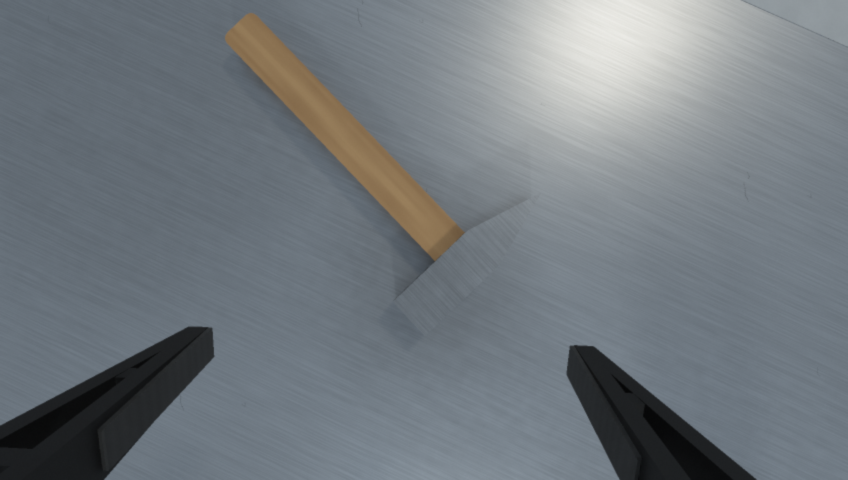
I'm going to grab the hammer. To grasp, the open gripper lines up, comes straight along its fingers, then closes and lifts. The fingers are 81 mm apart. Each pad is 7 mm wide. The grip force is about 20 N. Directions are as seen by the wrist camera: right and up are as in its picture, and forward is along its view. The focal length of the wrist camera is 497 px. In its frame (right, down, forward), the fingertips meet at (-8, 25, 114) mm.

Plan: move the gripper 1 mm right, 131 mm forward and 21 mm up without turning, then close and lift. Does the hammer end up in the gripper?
No

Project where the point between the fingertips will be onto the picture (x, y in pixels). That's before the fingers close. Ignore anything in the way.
(410, 248)

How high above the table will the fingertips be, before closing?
14 mm

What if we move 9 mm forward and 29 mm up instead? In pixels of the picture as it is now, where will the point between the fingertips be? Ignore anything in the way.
(392, 224)

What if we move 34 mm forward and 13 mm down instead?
(397, 370)

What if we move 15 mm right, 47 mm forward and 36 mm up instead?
(447, 206)
